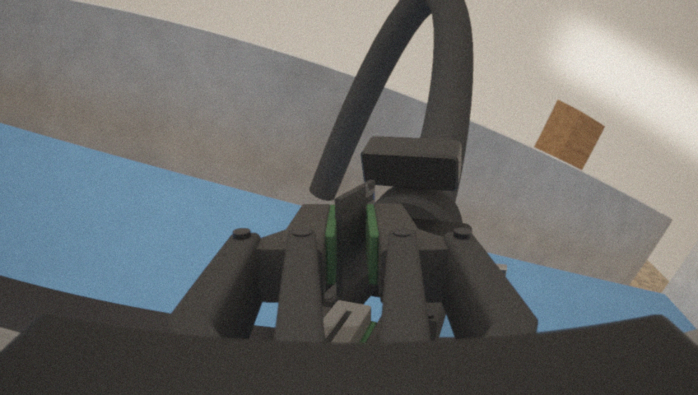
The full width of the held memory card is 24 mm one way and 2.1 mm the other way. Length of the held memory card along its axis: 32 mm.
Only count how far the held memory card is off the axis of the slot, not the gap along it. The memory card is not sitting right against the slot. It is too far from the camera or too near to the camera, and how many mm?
Too near to the camera, by 5.1 mm.
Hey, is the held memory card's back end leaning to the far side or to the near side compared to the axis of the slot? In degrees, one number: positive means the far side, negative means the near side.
-1.1
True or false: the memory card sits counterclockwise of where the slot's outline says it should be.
False.
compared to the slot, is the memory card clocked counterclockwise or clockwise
clockwise
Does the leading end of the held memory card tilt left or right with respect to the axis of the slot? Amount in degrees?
left, 0.4°
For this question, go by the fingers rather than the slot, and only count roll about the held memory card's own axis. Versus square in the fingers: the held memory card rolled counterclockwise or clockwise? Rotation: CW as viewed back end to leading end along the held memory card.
clockwise
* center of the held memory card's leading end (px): [356, 281]
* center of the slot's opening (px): [337, 325]
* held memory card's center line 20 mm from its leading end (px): [356, 225]
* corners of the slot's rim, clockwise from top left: [346, 309], [352, 310], [328, 344], [321, 343]
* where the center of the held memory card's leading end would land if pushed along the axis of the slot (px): [356, 333]
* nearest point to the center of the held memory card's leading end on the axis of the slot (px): [336, 274]
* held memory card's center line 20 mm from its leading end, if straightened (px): [356, 224]
